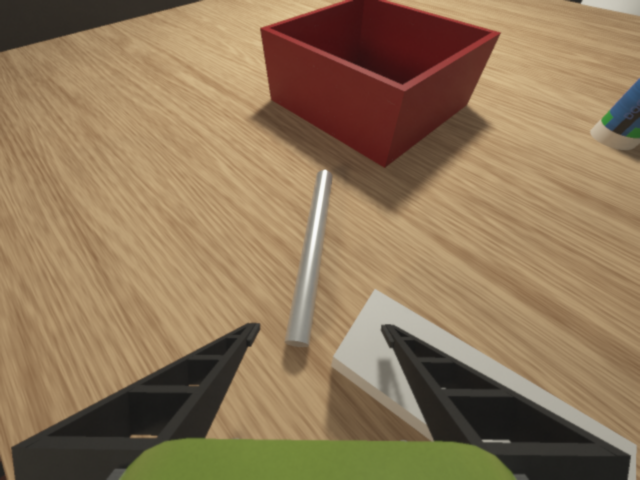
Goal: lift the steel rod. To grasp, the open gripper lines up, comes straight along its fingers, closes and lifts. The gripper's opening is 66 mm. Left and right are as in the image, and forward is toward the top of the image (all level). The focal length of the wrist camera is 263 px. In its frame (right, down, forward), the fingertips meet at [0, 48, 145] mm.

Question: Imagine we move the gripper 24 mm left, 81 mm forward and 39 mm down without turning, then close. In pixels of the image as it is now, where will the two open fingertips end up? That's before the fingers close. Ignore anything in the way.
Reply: [252, 242] and [330, 243]

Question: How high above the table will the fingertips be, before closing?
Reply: 6 mm

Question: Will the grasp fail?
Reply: No.

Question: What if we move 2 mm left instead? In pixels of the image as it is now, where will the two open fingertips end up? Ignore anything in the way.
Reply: [257, 326] and [377, 327]

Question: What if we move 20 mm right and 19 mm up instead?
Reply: [294, 315] and [429, 316]

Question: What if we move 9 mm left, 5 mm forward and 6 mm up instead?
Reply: [242, 314] and [364, 315]

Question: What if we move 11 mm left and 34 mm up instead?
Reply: [222, 303] and [371, 305]
